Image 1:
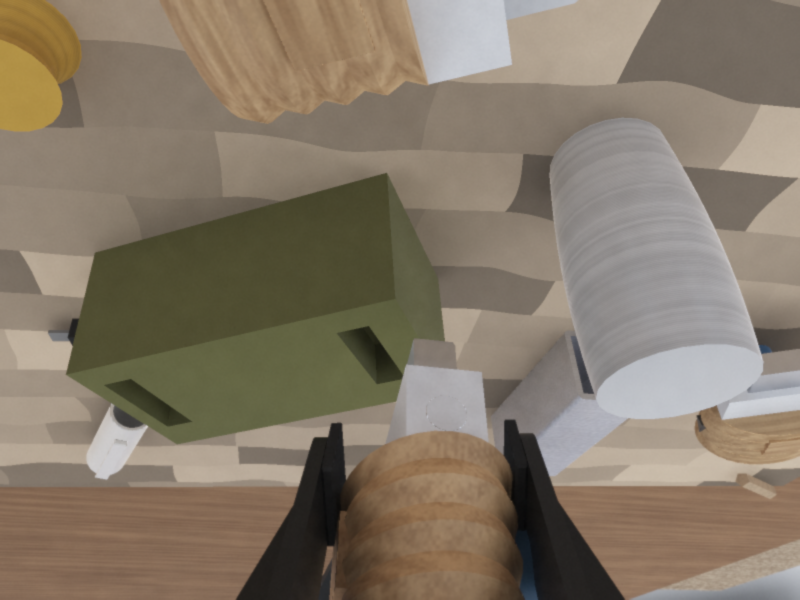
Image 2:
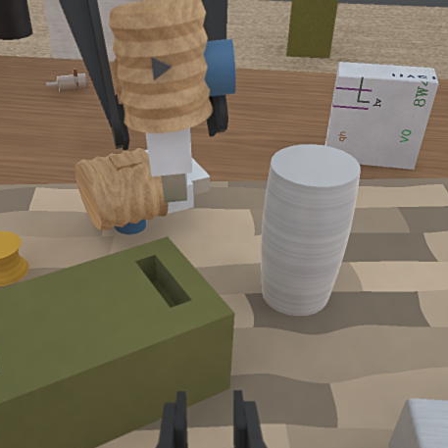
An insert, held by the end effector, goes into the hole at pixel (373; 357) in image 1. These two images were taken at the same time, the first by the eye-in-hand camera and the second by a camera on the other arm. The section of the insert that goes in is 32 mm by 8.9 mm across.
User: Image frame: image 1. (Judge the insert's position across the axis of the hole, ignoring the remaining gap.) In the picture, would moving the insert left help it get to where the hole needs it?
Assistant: Yes
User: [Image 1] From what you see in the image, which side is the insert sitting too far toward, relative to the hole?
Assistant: The right
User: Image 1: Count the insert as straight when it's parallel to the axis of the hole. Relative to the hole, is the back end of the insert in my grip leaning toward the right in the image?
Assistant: No
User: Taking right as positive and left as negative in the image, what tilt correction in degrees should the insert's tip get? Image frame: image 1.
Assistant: -3°
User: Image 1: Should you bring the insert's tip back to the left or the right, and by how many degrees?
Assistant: The left, 3°
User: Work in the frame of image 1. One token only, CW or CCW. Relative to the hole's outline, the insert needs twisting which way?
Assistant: CCW
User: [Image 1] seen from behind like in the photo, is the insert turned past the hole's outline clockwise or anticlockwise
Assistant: clockwise
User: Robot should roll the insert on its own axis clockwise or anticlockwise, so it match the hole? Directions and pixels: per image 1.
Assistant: anticlockwise
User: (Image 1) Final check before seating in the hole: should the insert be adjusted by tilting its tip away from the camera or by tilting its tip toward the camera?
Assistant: It should be adjusted by tilting its tip 9° toward the camera.
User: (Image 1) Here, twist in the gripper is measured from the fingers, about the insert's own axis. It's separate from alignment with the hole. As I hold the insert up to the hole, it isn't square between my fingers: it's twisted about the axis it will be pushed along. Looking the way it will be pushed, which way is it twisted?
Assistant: Clockwise
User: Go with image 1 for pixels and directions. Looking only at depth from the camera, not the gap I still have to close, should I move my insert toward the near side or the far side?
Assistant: Toward the far side.
